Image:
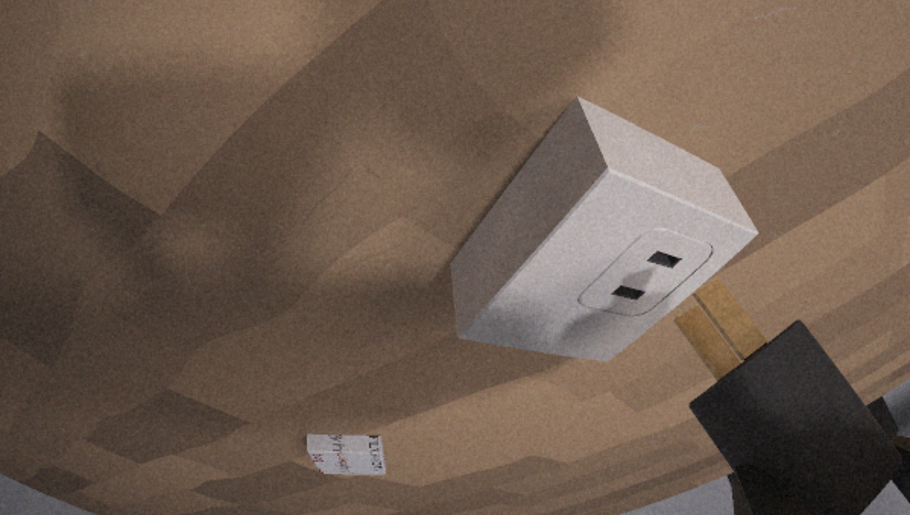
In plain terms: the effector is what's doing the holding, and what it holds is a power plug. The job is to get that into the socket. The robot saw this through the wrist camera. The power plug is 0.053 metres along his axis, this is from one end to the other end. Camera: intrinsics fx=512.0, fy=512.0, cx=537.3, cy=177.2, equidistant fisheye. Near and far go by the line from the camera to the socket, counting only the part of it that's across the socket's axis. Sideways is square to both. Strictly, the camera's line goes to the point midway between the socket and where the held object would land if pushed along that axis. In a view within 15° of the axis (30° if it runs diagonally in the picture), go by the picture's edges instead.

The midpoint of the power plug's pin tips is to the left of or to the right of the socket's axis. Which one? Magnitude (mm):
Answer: 7.7 mm right
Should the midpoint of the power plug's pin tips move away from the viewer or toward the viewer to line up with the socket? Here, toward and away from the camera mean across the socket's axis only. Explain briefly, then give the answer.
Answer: Tip at x=694, y=299, socket at x=646, y=276
Gap along the axis ≈ 12.6 mm
Pushed straight in, it lands at x=673, y=253
Its miss has a component of 10.8 px toward the viewer
Scale that way ≈ 2.42 px/mm
Offset = 10.8 / 2.42 = 4.5 mm
=> away
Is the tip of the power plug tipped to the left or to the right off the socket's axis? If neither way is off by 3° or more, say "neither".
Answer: left
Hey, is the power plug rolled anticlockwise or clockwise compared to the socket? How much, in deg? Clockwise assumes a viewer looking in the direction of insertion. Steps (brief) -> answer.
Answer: Across its tip, its midline runs from x=682, y=306 to x=705, y=292
Matched to the socket, that would run from x=687, y=301 to x=700, y=296
So it's rolled about 33° anticlockwise
=> 33° anticlockwise
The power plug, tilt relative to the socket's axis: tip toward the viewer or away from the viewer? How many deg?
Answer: 17° toward
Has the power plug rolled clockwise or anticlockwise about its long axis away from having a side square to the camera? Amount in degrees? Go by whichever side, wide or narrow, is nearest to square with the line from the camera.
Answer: 31° clockwise
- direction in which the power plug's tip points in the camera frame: [-0.49, -0.70, 0.52]
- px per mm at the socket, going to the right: 4.4
